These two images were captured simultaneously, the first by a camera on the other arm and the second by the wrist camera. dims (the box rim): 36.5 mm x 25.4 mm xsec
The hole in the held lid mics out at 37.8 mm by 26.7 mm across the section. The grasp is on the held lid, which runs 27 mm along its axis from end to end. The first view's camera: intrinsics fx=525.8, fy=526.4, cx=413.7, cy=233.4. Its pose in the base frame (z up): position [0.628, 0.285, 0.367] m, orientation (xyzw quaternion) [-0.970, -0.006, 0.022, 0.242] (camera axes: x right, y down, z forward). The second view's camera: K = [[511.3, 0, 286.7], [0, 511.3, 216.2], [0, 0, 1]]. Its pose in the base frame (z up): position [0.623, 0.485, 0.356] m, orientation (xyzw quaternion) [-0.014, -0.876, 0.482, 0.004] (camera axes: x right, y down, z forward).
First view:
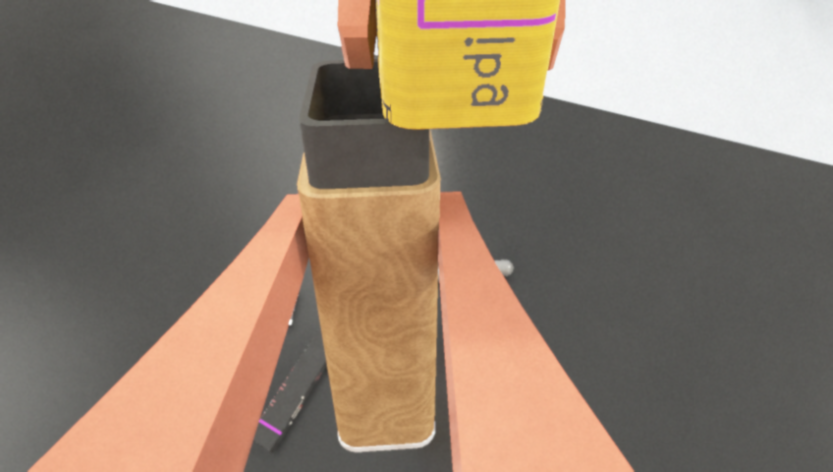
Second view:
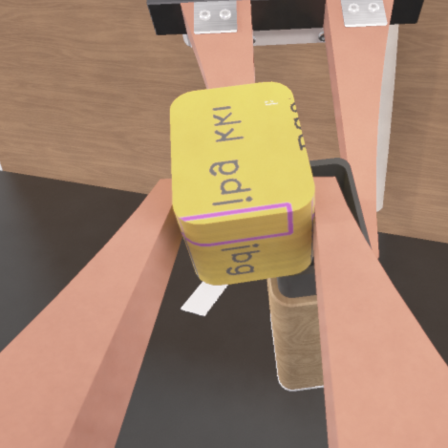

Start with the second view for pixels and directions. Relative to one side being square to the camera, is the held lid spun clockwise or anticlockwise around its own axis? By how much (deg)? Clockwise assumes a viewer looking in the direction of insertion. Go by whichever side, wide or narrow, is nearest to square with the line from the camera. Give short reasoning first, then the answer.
Across its leading end, its midline runs from (192,222) to (303,206)
Square to the camera, that would run from (192,222) to (303,205)
So it's rolled about 1° clockwise
=> 1° clockwise
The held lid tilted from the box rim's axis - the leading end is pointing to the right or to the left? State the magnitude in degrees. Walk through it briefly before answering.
Leading end at (248,214)
20 mm back along its center line: (240,165)
If it were straight, that would be at (241,168)
The difference has a component of 1.3 px to the left
At about 4.17 px/mm, that's 1.3 / 4.17 = 0.3 mm
Its rear end leans asin(0.3 / 20) = 1° that way, so its leading end points to the right
=> 1° right
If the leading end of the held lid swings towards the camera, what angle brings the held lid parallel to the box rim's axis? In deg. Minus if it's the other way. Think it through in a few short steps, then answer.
If it were straight, the held lid would be seen about 33° from end-on
It's seen about 37° from end-on
Its rear end leans 37 - 33 = 4° further from the camera, so its leading end points nearer to the camera
=> -4
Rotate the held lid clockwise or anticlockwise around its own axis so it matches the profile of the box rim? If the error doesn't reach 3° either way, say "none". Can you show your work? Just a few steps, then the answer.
Across its leading end, its midline runs from (192,222) to (303,206)
Matched to the box rim, that would run from (192,221) to (303,207)
So it's rolled about 1° anticlockwise
=> none
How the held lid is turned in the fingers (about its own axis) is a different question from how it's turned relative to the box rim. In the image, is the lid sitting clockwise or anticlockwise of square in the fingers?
anticlockwise
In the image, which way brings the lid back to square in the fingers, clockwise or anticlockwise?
clockwise
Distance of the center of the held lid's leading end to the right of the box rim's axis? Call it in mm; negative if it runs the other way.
-18.6
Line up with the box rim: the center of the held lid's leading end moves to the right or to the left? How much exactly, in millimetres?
18.6 mm right
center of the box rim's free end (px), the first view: (365,87)
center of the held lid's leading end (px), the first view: (451,80)
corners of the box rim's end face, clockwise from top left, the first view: (313,60), (417,57), (431,121), (296,126)
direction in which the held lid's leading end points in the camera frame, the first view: [-0.01, 0.76, 0.65]
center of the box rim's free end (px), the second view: (315,212)
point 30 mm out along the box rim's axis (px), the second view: (320,140)
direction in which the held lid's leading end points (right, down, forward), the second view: [0.03, 0.58, 0.81]
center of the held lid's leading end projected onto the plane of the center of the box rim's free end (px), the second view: (248,216)
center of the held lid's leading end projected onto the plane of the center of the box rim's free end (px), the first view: (450,86)
